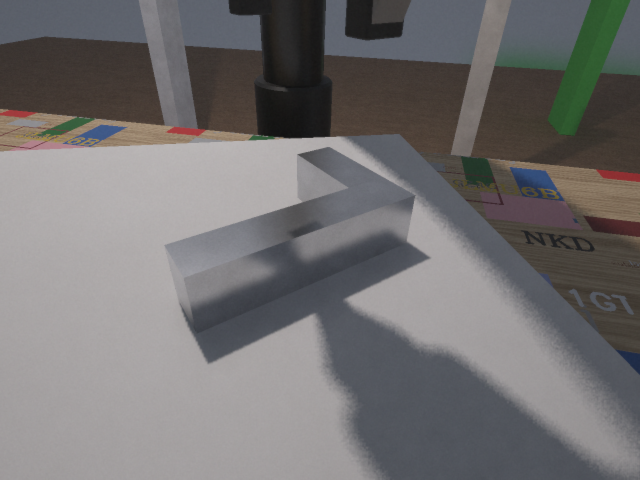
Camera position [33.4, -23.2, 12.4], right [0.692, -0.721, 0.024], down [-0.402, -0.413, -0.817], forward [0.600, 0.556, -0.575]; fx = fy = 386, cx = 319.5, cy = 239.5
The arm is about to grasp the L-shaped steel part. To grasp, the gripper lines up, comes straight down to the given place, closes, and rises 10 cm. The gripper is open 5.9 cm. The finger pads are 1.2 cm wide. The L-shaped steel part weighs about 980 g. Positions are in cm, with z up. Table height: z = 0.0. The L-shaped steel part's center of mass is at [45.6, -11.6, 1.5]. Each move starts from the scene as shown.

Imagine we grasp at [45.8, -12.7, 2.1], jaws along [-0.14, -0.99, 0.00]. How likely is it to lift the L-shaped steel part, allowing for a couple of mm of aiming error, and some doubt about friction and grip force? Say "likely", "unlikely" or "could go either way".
likely

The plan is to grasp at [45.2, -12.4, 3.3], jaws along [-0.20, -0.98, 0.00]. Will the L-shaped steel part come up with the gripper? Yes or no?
No

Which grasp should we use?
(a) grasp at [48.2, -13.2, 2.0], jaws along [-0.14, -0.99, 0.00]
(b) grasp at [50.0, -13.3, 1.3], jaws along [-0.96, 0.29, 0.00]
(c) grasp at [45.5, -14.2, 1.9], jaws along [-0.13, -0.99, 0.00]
(c)

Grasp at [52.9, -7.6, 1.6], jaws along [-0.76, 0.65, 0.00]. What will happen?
The fingers miss it, and close on air.

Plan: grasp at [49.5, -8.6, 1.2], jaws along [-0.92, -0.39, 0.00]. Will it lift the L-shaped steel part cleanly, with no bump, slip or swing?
No

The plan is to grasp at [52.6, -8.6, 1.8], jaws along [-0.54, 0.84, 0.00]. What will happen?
A finger catches its edge, and pushes it aside.
